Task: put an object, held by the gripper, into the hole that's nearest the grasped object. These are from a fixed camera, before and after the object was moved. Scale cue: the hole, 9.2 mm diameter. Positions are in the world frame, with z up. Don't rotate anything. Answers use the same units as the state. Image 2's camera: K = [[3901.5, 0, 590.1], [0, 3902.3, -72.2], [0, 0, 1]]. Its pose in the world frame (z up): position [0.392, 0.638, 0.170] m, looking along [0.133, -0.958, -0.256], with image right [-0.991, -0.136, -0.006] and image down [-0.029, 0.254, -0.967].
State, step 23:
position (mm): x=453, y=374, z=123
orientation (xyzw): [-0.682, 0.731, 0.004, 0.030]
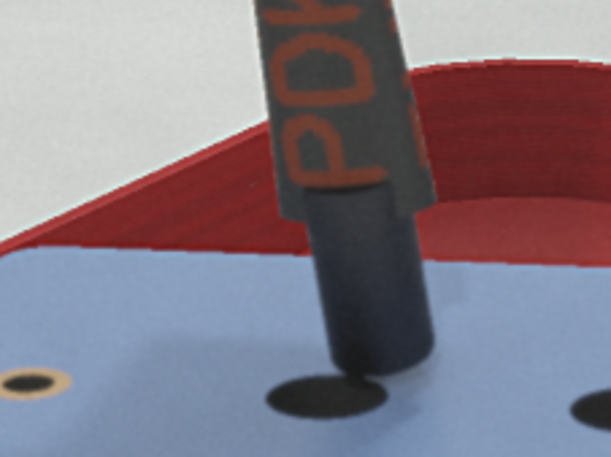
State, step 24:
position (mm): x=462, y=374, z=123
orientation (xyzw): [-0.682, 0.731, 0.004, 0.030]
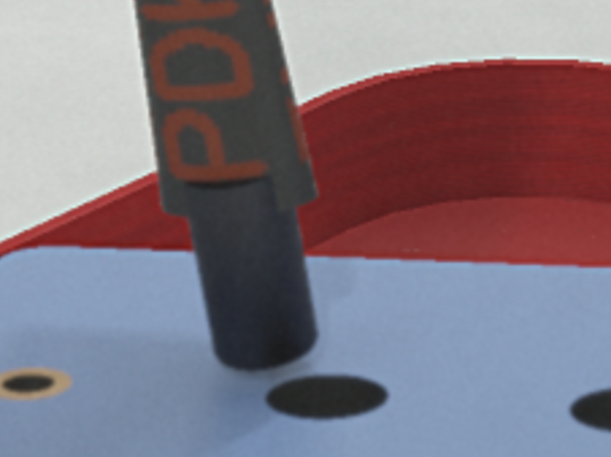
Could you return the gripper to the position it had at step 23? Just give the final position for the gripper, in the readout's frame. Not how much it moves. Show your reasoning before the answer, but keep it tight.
Now at x=462, y=374, z=123
Move by x=-9, y=0, z=0
x: 462 - 9 = 453
y: 374 + 0 = 374
z: 123 + 0 = 123
=> x=453, y=374, z=123
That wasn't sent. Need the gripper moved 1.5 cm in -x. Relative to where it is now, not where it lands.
x=-15, y=0, z=0
